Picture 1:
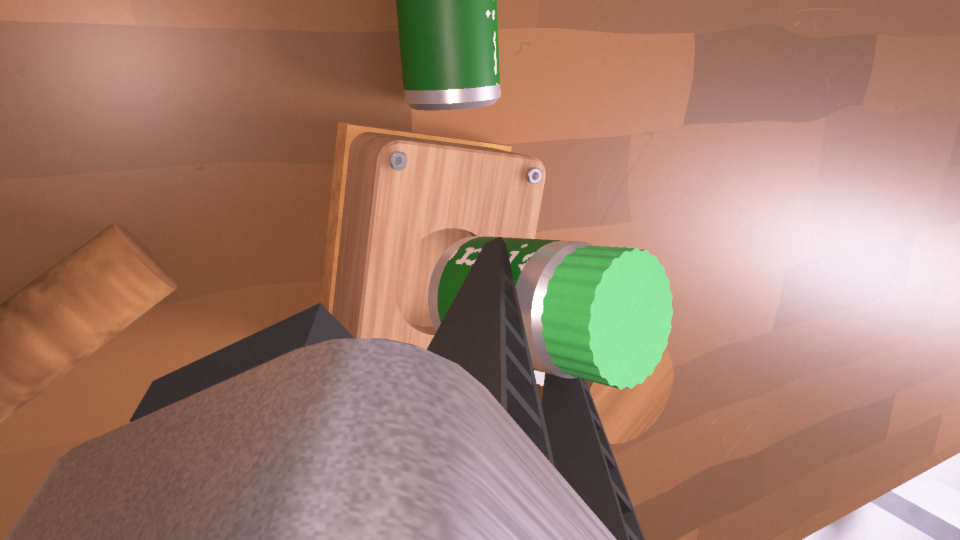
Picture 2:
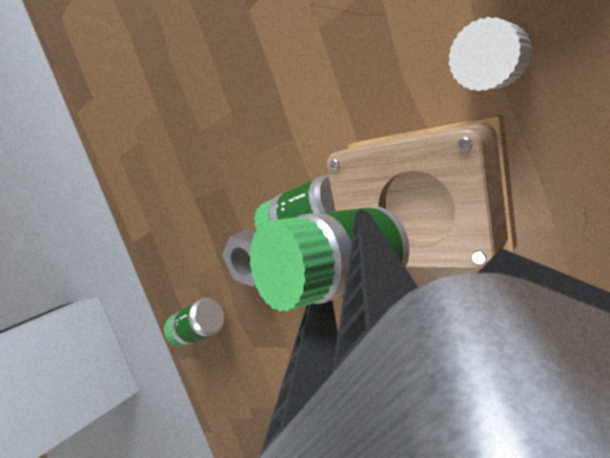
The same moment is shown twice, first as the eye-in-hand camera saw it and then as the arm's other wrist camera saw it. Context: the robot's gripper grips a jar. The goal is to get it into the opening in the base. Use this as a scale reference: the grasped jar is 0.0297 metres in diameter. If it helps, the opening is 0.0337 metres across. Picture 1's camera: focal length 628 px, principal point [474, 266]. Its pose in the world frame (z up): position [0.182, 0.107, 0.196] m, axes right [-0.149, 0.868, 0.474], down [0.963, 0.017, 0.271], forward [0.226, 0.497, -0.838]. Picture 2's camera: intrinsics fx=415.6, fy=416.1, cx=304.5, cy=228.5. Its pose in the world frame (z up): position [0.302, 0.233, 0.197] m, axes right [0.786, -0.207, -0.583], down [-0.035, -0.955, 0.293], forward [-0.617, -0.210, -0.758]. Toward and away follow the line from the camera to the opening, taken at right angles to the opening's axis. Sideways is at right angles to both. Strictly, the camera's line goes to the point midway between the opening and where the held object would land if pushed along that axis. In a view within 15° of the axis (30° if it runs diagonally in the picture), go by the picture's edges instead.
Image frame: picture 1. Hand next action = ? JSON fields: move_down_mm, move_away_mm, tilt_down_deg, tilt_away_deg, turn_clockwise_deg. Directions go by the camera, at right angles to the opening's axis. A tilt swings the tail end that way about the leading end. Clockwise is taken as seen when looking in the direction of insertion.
{"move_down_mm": 1.1, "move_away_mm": 8.3, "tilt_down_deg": 16, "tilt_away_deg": -4, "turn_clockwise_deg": 0}
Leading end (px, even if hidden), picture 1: [469, 292]
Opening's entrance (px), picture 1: [447, 282]
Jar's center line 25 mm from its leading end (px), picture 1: [539, 304]
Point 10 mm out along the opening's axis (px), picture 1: [462, 293]
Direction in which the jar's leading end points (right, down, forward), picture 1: [-0.65, -0.07, 0.75]
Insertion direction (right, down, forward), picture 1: [-0.47, -0.27, 0.84]
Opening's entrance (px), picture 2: [414, 210]
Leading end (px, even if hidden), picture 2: [380, 244]
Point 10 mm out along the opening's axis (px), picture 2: [405, 216]
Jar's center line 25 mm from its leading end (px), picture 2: [334, 254]
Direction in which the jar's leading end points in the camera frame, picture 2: [0.76, -0.10, 0.65]
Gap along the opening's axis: 25 mm
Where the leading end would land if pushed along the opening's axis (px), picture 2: [406, 226]
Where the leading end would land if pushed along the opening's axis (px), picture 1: [429, 266]
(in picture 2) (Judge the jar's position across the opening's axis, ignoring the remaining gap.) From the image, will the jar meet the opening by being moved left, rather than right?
No
